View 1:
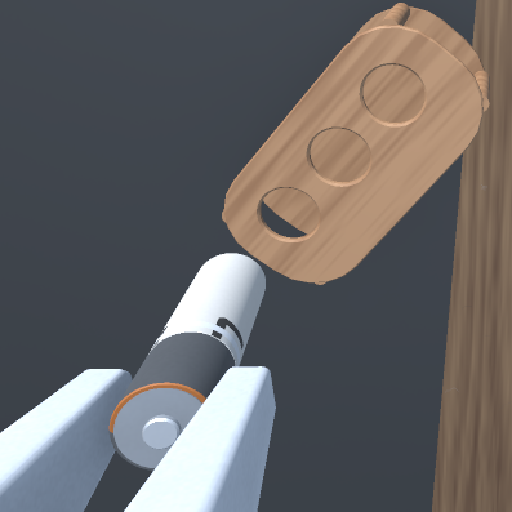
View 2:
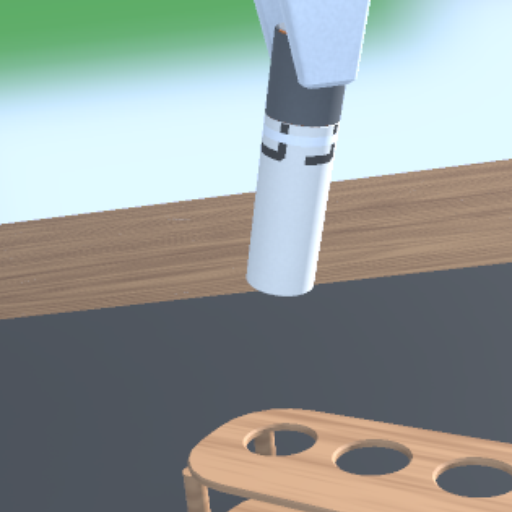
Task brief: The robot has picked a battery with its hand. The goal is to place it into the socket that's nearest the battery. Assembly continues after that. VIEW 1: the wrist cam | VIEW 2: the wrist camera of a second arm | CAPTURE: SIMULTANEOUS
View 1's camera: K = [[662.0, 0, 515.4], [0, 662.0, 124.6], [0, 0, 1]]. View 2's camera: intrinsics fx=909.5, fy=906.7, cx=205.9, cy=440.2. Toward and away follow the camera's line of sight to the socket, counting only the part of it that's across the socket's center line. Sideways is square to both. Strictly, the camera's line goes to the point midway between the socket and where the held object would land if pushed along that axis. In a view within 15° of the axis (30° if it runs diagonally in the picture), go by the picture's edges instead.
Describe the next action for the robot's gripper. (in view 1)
Tilt the battery's back end 4 degrees to the left and 14 degrees further from the camera, pivoting on its leading end. Shift the battery 3 mm to the right and 2 mm further from the camera. Then push it straight in.
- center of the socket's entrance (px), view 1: [288, 215]
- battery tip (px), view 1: [231, 283]
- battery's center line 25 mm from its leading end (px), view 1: [204, 341]
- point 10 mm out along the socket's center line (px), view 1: [277, 234]
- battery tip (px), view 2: [279, 282]
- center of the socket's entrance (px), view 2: [280, 439]
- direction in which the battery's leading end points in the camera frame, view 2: [-0.08, 0.81, 0.58]
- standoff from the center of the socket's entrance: 36 mm
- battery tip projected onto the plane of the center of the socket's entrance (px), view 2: [291, 434]
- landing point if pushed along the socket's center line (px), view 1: [282, 205]
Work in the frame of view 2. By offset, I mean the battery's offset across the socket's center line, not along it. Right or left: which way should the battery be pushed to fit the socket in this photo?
It should be pushed to the left.
